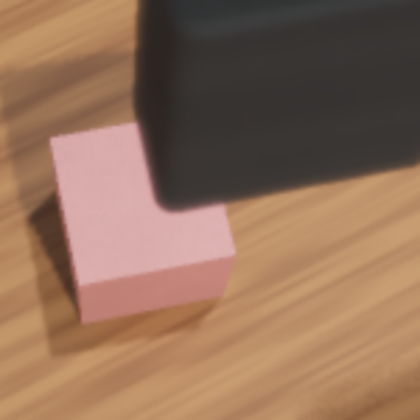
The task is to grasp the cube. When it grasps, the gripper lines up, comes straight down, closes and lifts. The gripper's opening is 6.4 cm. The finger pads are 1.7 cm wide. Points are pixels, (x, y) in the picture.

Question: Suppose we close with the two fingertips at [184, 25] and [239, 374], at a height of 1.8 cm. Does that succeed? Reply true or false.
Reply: true
